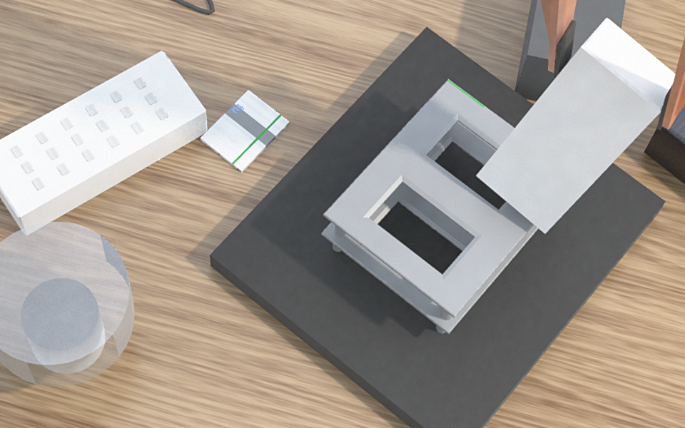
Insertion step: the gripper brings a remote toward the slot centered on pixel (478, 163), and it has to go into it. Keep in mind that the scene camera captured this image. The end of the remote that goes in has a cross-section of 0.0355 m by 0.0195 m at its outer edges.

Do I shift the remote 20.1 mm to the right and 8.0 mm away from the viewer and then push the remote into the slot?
No. That move goes the wrong way. Swing the remote's tail end 13° to the left and 12° toward the viewer, pivoting on its tip. Shift the remote 20.1 mm to the left and 8.0 mm away from the viewer. Then guide it straight in.

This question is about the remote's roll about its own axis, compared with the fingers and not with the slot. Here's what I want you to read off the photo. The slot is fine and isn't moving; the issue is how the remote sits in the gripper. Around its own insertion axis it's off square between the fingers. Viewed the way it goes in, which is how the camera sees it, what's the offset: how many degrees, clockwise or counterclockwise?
4 degrees clockwise

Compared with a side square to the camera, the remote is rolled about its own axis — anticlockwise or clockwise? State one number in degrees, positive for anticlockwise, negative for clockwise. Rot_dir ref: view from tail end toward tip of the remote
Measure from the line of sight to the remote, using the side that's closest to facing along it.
1

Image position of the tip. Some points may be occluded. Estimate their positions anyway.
[521, 191]

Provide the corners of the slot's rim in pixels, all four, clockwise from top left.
[458, 118], [530, 172], [499, 209], [426, 154]

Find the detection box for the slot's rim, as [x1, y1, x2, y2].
[426, 118, 530, 209]

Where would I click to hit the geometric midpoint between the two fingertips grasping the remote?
[613, 92]

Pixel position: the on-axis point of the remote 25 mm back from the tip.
[549, 159]

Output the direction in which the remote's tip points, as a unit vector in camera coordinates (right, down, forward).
[-0.33, 0.48, 0.81]

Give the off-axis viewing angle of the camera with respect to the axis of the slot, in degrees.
27°

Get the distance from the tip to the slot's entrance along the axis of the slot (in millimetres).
5.1 mm

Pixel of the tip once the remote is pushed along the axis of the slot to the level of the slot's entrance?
[519, 196]

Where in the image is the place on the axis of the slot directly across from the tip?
[480, 157]
